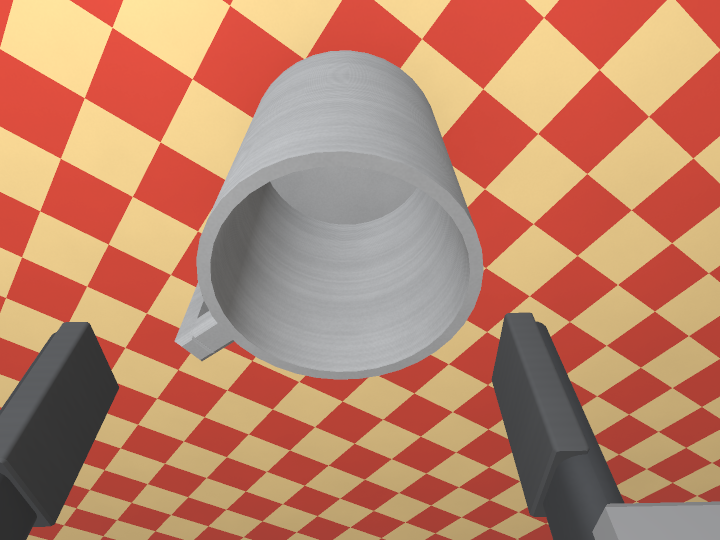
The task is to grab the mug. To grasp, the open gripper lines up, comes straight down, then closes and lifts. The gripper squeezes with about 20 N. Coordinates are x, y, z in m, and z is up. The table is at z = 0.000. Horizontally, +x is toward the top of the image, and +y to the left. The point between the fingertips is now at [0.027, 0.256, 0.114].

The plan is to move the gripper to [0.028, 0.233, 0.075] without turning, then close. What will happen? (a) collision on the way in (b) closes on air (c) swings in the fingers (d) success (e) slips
a
